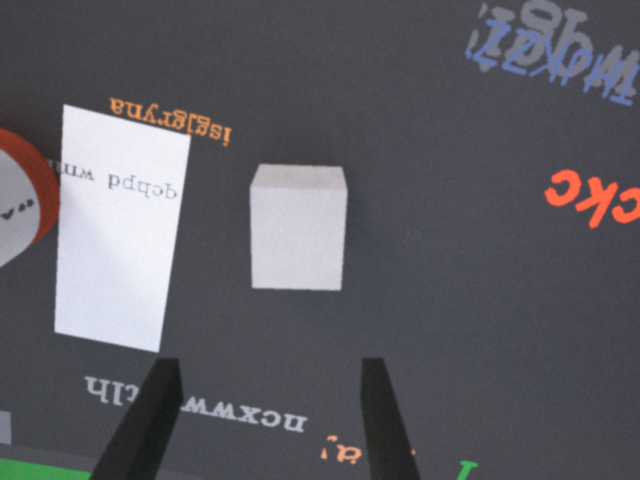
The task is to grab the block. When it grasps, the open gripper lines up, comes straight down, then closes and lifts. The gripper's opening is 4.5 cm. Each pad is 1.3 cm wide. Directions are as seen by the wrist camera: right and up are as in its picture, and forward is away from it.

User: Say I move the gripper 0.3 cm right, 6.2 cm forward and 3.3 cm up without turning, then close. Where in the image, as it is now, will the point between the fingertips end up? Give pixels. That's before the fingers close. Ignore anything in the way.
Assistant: [296, 245]

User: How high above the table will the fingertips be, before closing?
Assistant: 0.8 cm

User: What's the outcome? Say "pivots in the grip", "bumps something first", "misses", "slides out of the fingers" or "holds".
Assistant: holds

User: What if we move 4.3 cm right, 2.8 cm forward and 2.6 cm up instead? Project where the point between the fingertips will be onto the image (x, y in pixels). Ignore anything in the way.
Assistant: [418, 267]

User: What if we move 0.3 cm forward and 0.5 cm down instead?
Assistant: [272, 395]

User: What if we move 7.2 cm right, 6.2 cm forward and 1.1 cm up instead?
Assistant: [474, 301]

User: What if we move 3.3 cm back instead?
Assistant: [252, 435]

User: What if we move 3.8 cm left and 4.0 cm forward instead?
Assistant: [172, 342]

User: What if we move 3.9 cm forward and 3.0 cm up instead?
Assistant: [283, 254]

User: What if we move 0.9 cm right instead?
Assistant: [307, 379]

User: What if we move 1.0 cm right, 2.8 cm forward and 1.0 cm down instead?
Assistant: [312, 385]
